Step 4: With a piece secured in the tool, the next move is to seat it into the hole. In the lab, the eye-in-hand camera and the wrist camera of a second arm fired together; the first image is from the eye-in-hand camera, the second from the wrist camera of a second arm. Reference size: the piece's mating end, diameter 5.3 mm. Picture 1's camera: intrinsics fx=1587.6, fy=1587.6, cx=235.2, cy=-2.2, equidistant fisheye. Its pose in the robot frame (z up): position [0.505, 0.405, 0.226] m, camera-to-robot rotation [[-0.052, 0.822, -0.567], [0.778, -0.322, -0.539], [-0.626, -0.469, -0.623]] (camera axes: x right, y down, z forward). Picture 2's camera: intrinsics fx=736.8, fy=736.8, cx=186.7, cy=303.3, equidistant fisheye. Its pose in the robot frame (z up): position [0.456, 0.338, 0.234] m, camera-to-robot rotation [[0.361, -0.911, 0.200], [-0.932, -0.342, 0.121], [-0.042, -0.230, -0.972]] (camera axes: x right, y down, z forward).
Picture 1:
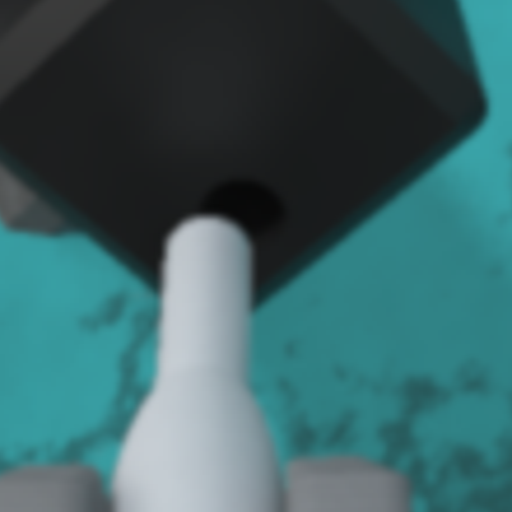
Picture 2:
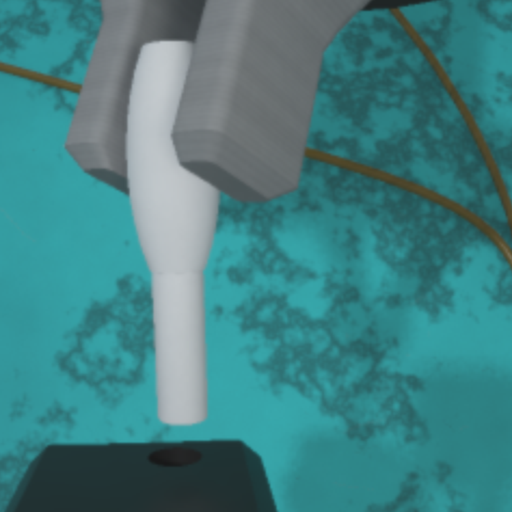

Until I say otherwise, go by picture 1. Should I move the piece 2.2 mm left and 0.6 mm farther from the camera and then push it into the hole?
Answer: Not yet. That move goes the wrong way. Move the piece 2.2 mm right and 0.6 mm farther from the camera. Then guide it straight in.

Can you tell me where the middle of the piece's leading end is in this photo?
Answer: (208, 251)

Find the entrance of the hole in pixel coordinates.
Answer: (241, 216)

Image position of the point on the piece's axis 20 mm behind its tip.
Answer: (200, 450)

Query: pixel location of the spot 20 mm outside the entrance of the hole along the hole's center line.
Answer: (240, 400)

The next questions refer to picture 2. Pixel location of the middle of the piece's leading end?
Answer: (183, 417)

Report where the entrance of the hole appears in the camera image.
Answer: (175, 456)

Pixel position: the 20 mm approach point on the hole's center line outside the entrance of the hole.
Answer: (167, 278)

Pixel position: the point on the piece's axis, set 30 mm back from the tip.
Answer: (172, 132)

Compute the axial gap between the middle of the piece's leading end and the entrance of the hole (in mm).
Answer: 5.2 mm

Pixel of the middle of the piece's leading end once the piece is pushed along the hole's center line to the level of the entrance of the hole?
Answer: (184, 462)

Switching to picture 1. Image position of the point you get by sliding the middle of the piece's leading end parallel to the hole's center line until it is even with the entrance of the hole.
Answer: (210, 208)

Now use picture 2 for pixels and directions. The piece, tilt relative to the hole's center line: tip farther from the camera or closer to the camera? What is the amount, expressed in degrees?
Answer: 0°

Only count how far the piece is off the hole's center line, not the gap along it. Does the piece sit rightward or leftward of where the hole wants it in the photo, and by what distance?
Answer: Rightward, 1.1 mm

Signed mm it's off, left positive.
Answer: -1.1 mm
